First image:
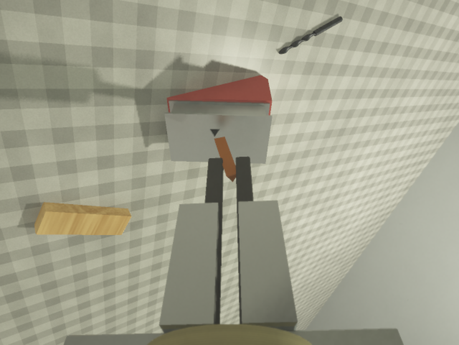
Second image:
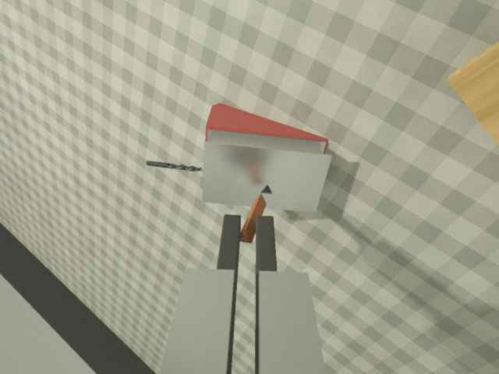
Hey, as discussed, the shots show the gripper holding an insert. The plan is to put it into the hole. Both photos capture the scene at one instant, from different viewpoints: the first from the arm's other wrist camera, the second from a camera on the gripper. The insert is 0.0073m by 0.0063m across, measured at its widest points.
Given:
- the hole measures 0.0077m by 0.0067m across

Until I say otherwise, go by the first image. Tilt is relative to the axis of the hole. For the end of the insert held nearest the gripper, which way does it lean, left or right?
right
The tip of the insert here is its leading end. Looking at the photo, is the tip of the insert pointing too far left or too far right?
It's pointing too far left.
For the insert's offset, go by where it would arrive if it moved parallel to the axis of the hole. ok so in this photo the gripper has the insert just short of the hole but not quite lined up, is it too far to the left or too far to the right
too far to the right
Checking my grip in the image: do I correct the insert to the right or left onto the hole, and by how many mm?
Left, 3.8 mm
